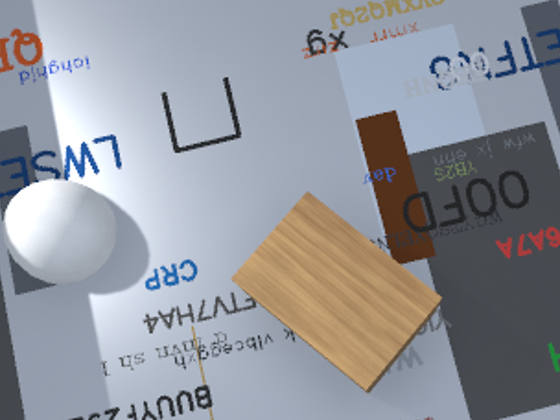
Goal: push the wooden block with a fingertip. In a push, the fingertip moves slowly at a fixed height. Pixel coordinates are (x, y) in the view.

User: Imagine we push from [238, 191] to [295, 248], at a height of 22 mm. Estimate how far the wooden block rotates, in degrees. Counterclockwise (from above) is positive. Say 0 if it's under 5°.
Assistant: 0
